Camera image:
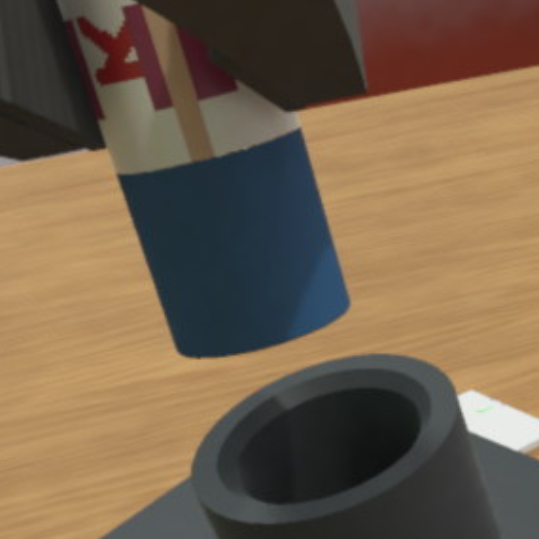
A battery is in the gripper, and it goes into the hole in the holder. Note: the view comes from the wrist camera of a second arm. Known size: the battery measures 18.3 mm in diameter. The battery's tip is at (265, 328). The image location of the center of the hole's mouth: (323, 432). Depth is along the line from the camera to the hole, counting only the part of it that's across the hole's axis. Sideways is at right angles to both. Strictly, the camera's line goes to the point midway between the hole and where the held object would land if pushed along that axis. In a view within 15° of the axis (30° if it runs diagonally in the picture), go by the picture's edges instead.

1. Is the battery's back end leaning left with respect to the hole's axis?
no
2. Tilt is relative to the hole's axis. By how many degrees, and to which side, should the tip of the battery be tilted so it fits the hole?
5° to the right
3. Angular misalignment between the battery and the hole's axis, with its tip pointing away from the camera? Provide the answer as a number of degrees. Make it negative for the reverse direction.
-13
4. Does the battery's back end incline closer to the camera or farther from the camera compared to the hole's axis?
farther
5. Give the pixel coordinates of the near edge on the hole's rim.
(344, 481)
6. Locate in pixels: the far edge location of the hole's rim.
(305, 388)
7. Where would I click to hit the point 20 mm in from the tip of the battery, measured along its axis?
(204, 135)
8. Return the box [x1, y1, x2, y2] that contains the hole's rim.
[231, 376, 416, 494]
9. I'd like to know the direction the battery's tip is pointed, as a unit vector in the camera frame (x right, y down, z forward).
[0.21, 0.90, 0.38]
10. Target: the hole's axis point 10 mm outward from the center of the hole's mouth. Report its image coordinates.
(293, 356)
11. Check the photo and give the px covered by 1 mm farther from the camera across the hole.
4.8
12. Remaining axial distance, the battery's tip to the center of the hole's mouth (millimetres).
14 mm
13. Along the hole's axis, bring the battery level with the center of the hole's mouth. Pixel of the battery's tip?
(309, 436)
